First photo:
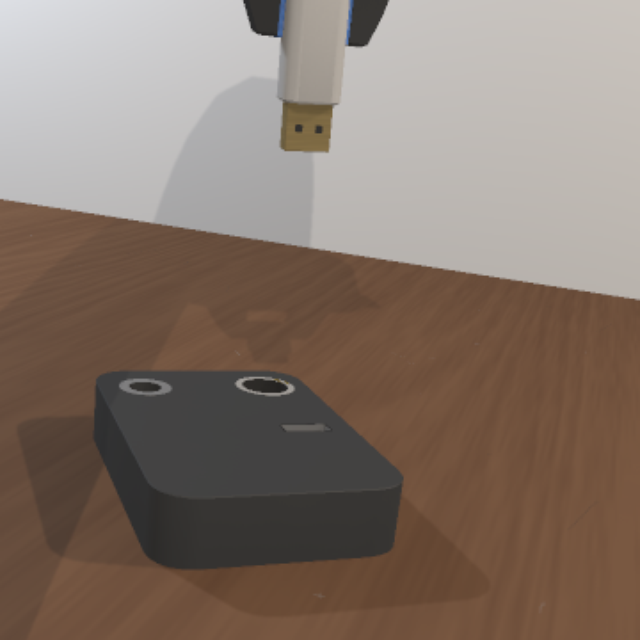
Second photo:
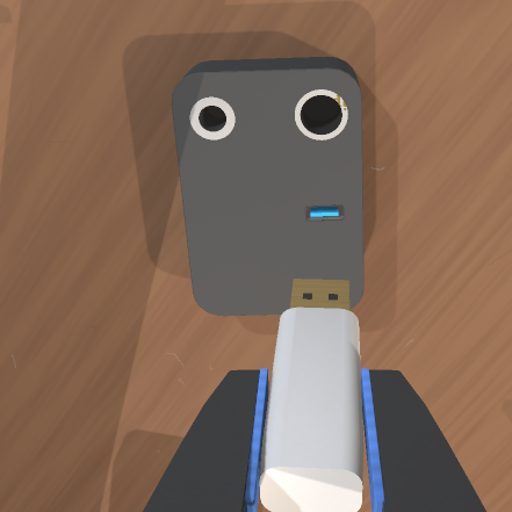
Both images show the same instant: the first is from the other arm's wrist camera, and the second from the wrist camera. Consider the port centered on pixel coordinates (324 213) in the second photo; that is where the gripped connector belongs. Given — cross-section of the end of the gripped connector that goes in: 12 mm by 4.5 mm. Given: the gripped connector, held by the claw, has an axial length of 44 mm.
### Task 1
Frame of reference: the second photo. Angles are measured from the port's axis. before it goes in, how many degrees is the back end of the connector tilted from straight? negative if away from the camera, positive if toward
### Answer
-4°
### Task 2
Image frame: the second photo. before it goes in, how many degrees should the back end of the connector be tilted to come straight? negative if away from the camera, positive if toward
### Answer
+4°
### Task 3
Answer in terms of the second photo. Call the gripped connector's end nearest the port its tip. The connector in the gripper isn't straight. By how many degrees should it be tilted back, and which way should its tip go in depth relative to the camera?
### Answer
4°, tip away from the camera
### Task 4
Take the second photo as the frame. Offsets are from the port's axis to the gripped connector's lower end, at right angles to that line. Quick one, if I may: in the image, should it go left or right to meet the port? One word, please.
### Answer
right
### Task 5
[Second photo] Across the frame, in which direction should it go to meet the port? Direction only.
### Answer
right
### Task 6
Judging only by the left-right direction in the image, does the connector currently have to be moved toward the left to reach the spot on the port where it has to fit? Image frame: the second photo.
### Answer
No
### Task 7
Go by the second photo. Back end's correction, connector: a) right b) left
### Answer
a
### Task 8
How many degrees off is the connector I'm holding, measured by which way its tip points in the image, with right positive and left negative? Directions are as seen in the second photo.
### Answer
3°
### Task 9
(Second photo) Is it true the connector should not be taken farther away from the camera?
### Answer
No
